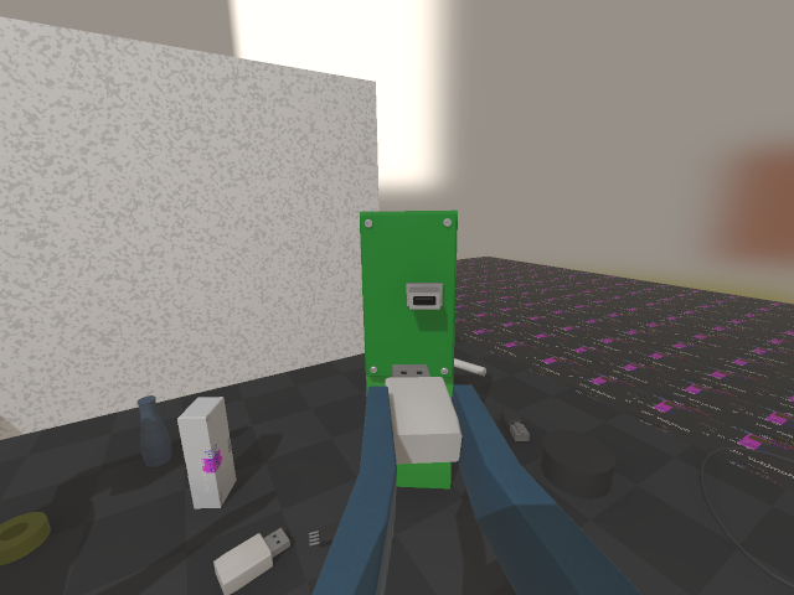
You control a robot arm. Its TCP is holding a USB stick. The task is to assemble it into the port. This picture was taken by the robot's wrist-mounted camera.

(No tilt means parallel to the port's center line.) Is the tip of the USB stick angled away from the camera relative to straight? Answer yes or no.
no

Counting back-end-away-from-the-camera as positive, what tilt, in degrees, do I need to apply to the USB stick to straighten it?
-5 degrees

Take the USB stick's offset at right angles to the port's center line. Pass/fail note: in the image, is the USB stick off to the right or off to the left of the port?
Off to the left

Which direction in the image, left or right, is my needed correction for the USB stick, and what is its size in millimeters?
Right, 5.2 mm

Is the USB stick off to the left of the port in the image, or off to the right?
It's off to the left.

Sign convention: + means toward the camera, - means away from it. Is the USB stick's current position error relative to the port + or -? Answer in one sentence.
The error is -.

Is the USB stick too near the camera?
No

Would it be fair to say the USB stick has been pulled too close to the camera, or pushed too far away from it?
pushed

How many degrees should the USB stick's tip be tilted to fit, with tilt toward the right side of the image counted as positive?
9°
